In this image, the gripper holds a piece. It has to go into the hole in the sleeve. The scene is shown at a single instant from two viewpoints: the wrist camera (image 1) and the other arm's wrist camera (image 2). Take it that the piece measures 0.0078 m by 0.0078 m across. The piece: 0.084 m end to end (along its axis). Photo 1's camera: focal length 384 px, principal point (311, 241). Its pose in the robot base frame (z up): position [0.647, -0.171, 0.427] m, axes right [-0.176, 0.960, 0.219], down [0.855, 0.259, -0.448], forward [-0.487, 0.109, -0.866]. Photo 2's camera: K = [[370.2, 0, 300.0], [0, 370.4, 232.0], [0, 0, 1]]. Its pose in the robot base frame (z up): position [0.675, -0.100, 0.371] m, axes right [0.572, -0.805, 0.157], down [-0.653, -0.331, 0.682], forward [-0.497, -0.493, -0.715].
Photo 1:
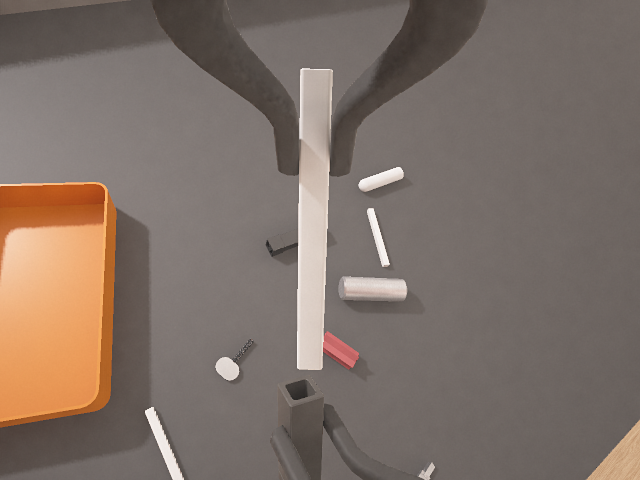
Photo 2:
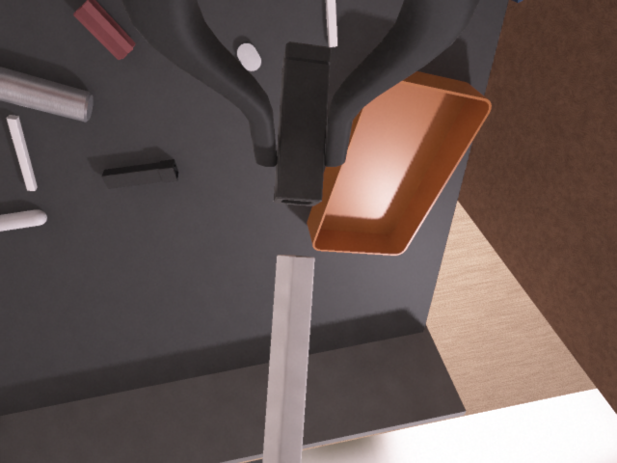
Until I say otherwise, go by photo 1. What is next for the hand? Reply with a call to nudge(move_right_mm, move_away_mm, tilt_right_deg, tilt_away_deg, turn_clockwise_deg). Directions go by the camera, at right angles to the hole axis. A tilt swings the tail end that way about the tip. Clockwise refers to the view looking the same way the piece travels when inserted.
nudge(-2.9, 5.9, 0, 0, -26)
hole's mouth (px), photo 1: (300, 389)
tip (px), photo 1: (309, 362)
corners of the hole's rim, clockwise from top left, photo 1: (284, 384), (306, 378), (317, 393), (293, 400)
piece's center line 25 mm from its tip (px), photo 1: (311, 289)
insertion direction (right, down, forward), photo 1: [-0.02, 0.95, 0.31]
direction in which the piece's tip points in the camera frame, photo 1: [-0.02, 0.95, 0.30]
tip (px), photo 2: (295, 255)
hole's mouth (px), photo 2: (296, 202)
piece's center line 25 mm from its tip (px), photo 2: (289, 351)
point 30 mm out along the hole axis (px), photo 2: (289, 309)
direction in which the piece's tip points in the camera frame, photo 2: [0.07, -1.00, 0.03]
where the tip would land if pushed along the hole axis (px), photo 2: (299, 199)
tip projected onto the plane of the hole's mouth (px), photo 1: (308, 401)
